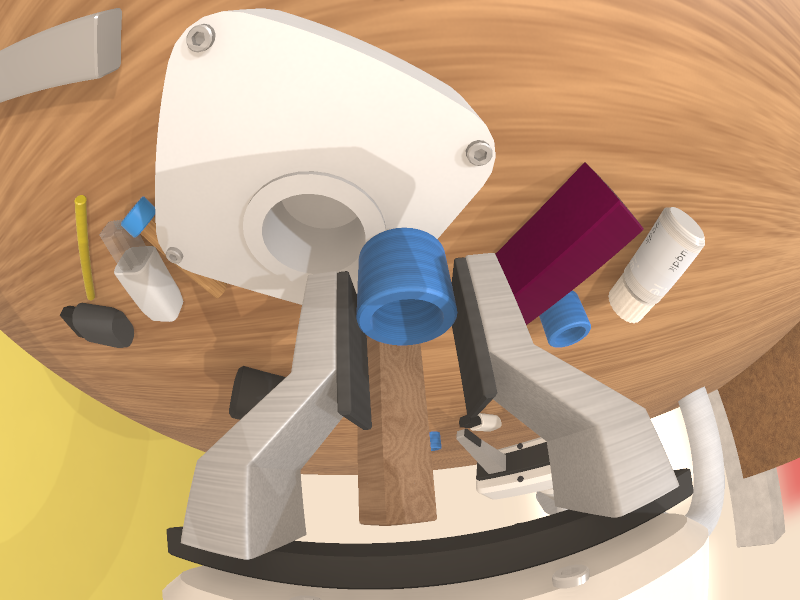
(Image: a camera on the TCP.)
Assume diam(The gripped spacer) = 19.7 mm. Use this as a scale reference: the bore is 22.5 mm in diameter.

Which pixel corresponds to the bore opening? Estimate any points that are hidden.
[312, 238]
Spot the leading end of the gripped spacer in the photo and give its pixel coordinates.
[402, 261]
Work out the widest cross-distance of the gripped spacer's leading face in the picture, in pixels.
87
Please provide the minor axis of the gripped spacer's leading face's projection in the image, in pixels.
61
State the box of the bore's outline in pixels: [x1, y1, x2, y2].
[262, 193, 365, 274]
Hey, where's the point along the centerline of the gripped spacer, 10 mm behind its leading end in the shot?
[405, 295]
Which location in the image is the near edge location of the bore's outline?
[309, 193]
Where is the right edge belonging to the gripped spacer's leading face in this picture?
[444, 264]
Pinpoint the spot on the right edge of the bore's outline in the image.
[365, 240]
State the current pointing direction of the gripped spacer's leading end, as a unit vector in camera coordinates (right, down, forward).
[-0.06, -0.79, 0.61]
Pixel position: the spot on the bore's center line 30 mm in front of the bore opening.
[290, 369]
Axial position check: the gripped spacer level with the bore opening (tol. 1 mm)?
Yes
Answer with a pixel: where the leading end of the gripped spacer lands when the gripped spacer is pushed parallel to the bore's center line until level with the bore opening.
[402, 260]
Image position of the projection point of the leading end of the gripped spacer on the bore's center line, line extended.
[312, 238]
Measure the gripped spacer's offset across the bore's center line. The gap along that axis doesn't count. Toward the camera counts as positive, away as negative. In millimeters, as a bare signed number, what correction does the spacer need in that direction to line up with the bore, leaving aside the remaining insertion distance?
5.6
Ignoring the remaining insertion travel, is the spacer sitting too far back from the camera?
Yes.
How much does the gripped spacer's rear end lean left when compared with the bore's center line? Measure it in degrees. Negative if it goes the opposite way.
0
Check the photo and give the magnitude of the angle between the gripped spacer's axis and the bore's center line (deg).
0
